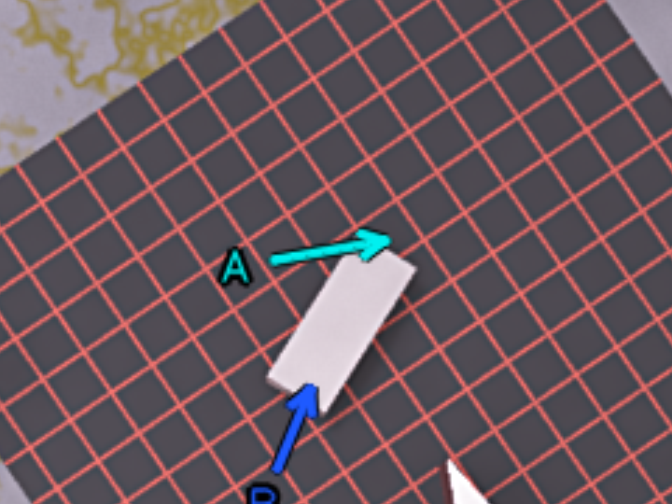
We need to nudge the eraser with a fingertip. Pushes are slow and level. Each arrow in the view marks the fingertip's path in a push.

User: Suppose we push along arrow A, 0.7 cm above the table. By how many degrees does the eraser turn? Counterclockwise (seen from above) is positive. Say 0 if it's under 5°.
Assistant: -23
